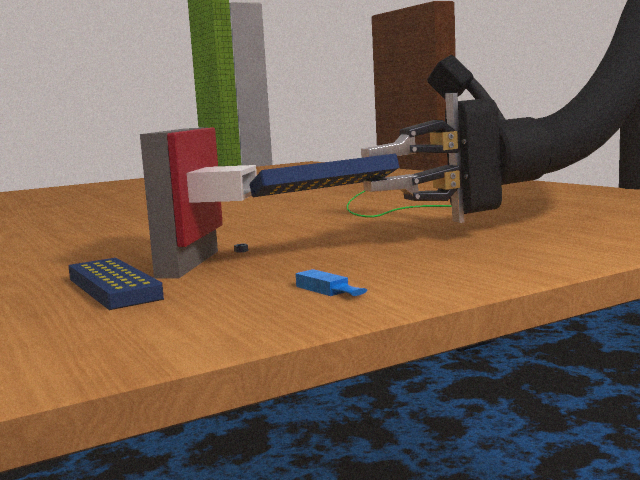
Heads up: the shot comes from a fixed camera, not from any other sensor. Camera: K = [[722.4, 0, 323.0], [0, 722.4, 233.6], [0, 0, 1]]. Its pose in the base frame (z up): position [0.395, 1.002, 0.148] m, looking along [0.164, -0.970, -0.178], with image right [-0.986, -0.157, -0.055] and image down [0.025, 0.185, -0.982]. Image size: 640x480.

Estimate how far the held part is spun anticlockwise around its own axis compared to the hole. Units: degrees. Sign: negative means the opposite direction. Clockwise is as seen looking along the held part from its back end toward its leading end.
-19

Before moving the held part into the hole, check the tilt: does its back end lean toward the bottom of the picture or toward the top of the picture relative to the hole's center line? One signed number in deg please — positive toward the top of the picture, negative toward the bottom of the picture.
5
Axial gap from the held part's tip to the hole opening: 10.9 mm
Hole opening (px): [249, 182]

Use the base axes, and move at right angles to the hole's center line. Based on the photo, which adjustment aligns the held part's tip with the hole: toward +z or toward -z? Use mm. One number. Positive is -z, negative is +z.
0.0

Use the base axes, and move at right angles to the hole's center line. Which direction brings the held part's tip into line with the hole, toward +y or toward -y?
-y

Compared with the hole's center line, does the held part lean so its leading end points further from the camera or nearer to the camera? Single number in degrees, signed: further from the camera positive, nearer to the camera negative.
-31

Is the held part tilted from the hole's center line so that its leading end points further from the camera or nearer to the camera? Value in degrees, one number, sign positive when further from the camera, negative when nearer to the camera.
-31

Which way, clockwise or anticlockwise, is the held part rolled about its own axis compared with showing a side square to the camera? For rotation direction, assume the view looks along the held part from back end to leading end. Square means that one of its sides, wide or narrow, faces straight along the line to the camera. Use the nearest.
Clockwise
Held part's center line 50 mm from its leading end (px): [308, 177]

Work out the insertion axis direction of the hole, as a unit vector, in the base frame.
[1.00, 0.00, 0.00]

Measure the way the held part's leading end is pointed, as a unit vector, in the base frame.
[0.86, 0.51, -0.03]
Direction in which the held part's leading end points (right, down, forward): [-0.92, 0.15, -0.35]
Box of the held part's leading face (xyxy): [249, 172, 262, 195]
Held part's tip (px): [255, 184]

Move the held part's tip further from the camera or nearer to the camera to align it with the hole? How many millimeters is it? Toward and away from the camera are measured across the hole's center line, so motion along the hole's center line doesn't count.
Unclear from this view: probably between 15.0 mm further and 30.0 mm further. I'd look again from closer, or from another side.

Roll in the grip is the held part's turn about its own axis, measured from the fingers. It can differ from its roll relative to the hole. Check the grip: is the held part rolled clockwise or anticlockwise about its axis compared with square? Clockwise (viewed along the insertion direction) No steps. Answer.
Clockwise
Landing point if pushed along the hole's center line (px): [243, 184]
